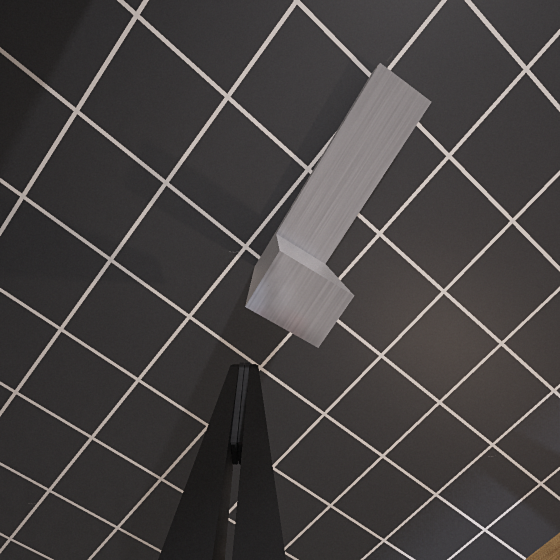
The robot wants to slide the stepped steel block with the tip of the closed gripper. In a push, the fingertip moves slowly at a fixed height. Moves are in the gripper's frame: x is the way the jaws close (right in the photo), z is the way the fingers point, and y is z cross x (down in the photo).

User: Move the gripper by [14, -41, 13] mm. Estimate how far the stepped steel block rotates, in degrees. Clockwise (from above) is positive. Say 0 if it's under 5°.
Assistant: 7
